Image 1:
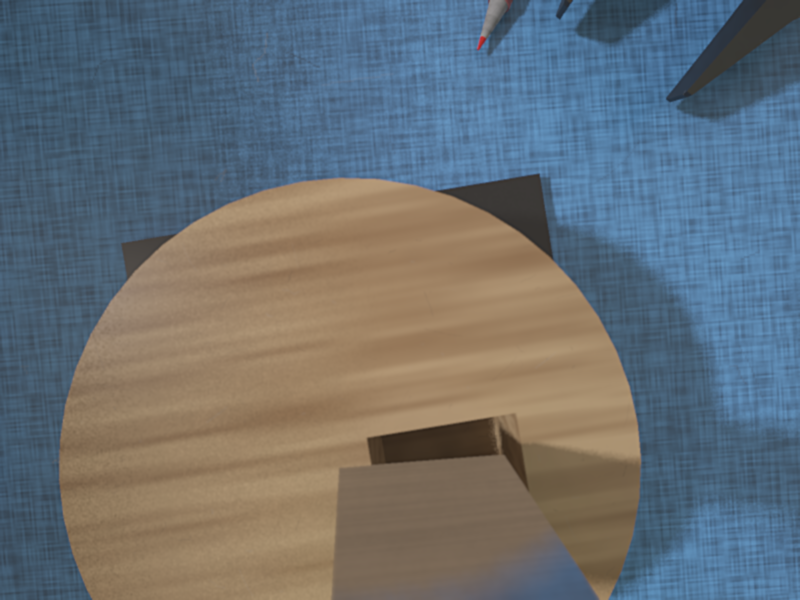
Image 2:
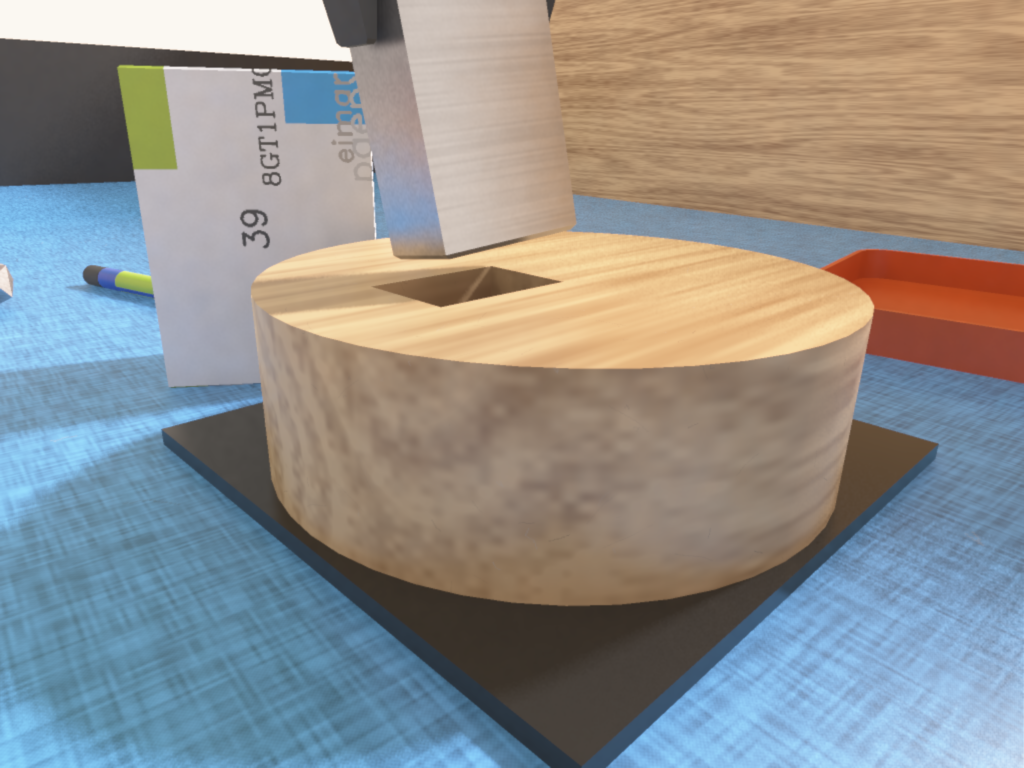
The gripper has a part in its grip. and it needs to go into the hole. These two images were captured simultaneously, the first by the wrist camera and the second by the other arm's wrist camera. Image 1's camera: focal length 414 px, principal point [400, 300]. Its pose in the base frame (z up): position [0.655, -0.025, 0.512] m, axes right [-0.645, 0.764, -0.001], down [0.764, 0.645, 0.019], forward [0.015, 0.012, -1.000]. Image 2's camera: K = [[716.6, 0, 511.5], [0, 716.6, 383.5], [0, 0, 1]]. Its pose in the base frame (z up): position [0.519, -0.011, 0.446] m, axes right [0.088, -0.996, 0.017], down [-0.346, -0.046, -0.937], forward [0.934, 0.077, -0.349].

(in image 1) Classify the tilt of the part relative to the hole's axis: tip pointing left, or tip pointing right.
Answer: Left

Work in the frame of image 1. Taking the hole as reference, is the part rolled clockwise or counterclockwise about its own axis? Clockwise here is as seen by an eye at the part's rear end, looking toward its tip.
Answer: Clockwise

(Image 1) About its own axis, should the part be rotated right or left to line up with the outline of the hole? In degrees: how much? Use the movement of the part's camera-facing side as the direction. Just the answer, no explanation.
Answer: Left, 7.9°

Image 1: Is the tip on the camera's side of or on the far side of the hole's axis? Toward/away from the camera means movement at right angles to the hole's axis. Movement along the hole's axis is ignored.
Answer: Far side

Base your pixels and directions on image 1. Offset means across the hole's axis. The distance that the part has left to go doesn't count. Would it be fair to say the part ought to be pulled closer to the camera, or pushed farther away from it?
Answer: pulled

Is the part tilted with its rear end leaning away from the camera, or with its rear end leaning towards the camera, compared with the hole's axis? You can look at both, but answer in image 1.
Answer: Away

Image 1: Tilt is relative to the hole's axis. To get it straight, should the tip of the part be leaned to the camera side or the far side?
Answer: Lean it 10.0° to the far side.
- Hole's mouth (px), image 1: [449, 474]
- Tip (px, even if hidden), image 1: [422, 507]
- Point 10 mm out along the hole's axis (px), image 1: [454, 494]
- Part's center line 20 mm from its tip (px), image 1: [441, 580]
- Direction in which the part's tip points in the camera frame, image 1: [-0.11, -0.17, 0.98]
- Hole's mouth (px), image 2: [469, 284]
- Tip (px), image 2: [485, 244]
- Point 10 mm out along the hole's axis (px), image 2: [469, 240]
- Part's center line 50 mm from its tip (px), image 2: [445, 15]
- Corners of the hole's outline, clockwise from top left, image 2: [370, 286], [491, 265], [563, 281], [440, 307]
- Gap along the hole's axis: 8 mm
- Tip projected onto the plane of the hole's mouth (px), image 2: [485, 277]
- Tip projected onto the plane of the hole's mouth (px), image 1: [421, 490]

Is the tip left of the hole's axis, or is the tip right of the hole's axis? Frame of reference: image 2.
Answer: Right

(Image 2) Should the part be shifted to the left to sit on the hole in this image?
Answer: Yes
